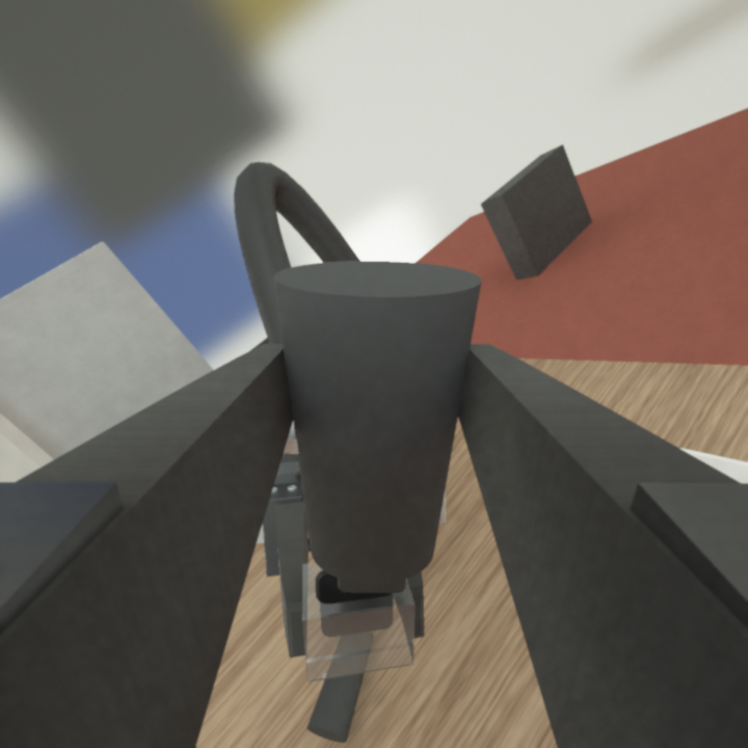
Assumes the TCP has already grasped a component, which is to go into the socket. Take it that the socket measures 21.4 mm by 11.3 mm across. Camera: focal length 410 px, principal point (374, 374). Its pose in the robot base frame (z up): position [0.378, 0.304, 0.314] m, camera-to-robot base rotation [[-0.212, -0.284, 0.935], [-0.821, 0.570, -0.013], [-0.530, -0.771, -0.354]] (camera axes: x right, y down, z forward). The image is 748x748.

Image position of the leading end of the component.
(371, 578)

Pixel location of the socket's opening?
(355, 582)

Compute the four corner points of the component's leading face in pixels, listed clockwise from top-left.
(341, 565), (402, 566), (404, 593), (339, 592)

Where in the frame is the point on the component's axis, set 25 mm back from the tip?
(373, 516)

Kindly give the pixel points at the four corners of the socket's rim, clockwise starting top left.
(318, 572), (387, 563), (395, 592), (319, 602)

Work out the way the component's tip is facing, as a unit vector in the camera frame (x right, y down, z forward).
[-0.01, 0.88, 0.48]

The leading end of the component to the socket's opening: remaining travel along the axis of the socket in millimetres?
4 mm

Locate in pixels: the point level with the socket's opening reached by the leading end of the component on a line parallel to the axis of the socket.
(372, 591)

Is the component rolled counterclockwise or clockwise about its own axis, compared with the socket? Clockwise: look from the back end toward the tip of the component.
clockwise

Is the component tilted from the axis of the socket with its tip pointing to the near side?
no

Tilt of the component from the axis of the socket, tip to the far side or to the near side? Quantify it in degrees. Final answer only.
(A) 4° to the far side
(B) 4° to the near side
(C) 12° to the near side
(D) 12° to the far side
D

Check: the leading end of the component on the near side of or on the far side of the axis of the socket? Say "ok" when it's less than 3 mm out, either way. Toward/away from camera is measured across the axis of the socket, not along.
near side

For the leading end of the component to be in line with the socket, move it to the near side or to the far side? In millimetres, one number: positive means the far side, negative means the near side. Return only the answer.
4

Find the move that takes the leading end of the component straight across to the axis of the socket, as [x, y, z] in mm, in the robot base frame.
[4.5, 3.4, 2.1]

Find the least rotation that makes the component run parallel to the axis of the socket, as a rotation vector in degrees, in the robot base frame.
[1, 10, 6]

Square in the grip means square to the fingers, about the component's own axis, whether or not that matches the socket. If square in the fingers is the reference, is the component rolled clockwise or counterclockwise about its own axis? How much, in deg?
0°

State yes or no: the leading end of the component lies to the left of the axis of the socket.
no

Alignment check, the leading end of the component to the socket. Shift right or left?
left

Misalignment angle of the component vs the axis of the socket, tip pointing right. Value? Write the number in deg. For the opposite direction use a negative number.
-1

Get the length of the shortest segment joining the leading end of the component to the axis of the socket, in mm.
6 mm
